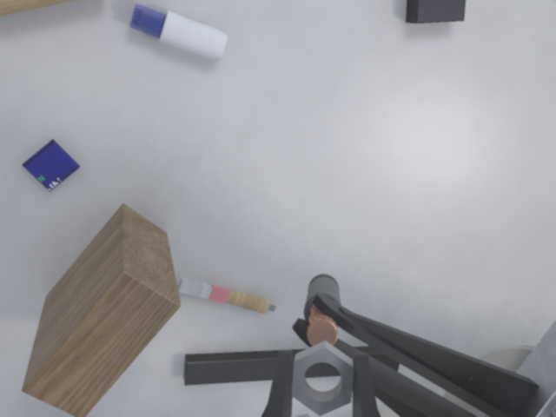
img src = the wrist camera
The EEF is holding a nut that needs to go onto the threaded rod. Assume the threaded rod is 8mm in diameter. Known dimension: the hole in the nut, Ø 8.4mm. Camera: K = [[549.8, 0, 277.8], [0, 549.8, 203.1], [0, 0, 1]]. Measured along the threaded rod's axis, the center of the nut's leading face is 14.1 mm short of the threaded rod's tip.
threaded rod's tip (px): (322, 334)
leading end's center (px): (322, 372)
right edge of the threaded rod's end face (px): (337, 334)
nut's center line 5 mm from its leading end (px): (322, 379)
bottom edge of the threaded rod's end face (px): (322, 349)
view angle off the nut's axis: 16°
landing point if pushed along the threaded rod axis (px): (323, 356)
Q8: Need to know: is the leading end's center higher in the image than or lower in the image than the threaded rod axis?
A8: lower
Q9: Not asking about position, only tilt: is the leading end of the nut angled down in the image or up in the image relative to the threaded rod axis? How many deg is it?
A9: 0°
